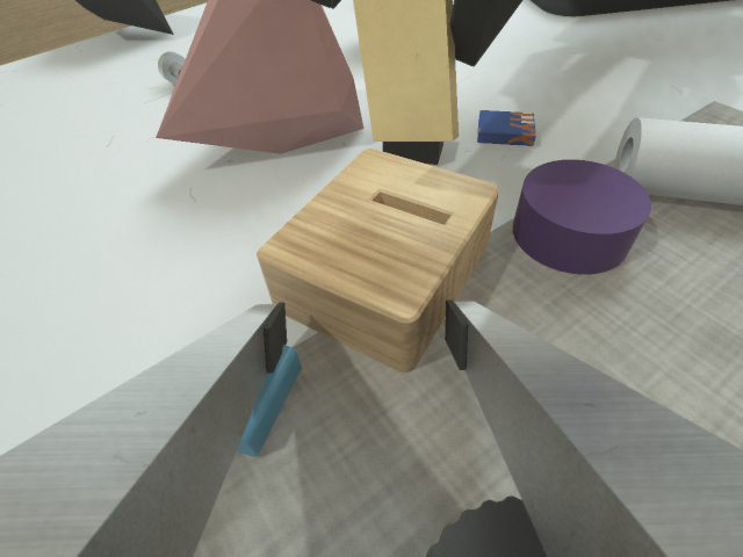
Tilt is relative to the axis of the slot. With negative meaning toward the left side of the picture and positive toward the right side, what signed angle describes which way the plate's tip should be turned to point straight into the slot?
-7.6°

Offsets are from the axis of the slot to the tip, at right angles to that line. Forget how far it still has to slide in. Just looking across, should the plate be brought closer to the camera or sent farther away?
closer

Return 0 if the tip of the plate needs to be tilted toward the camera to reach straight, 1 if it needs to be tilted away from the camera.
1
